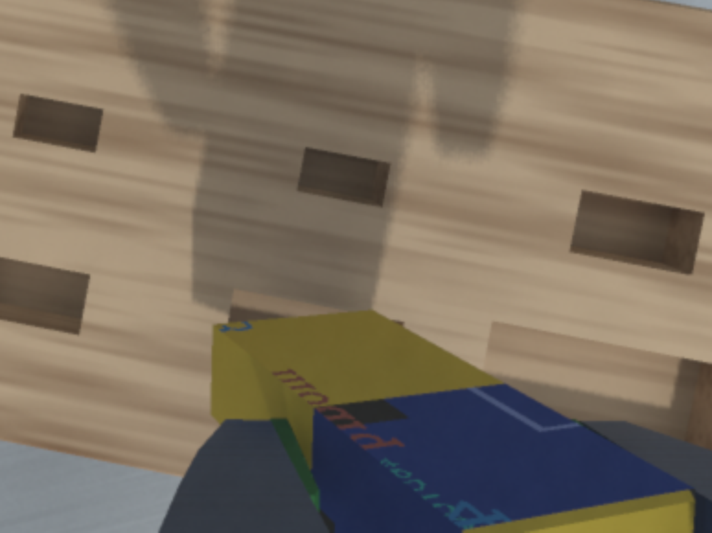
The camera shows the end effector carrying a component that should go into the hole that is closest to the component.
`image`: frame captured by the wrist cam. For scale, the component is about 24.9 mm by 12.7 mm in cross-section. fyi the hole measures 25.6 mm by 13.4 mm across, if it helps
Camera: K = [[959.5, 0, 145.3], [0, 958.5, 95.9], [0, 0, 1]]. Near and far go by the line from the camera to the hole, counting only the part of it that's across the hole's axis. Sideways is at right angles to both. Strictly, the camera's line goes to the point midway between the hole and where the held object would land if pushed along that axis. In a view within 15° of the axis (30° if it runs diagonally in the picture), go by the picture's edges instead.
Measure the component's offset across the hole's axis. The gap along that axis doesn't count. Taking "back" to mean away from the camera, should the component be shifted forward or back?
back
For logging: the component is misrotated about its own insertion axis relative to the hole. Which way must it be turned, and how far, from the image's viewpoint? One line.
clockwise 10 degrees
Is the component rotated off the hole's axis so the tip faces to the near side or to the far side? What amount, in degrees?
Near side, 12 degrees
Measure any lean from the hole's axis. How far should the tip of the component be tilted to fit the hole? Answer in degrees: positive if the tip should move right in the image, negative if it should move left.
+18°
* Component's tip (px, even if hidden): [291, 359]
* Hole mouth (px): [310, 349]
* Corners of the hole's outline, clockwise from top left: [234, 288], [404, 322], [387, 409], [217, 376]
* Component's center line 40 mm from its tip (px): [470, 495]
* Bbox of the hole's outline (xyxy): [217, 288, 404, 409]
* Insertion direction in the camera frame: [0.05, -0.03, 1.00]
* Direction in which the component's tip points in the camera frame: [-0.31, -0.09, 0.95]
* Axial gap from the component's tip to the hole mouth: 7.6 mm
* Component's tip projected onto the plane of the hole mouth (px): [285, 343]
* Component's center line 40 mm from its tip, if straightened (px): [333, 479]
